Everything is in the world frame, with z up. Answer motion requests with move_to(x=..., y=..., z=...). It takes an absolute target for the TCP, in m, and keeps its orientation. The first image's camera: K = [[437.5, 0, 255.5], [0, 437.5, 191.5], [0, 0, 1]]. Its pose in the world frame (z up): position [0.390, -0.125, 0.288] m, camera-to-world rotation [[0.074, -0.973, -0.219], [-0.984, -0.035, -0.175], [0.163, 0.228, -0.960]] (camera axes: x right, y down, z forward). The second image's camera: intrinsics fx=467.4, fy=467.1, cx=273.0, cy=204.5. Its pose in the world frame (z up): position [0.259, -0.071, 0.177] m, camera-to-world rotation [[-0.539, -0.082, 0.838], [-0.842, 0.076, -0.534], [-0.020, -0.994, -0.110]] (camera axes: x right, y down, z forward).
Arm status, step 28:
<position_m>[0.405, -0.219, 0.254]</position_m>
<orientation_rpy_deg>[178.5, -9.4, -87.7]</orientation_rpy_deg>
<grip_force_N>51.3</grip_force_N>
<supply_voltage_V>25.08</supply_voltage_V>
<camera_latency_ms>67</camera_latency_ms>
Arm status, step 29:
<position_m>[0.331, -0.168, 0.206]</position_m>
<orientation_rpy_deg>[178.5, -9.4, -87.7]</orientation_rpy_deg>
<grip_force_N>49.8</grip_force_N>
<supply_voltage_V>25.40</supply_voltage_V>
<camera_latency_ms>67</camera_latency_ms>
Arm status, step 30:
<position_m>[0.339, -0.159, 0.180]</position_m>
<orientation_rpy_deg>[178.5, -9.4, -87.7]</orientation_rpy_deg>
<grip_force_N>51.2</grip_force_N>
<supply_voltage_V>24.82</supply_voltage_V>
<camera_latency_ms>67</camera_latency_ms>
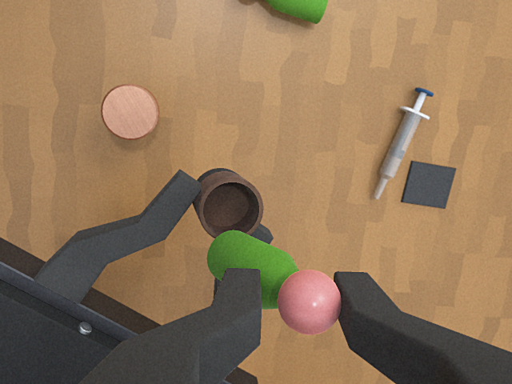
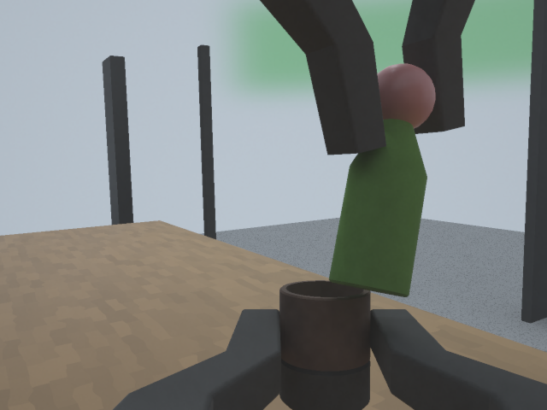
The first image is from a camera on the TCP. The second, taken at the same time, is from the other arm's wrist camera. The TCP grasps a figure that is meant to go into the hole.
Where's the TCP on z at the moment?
0.180 m
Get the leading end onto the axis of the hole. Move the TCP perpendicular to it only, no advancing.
move_to(x=0.354, y=-0.159, z=0.179)
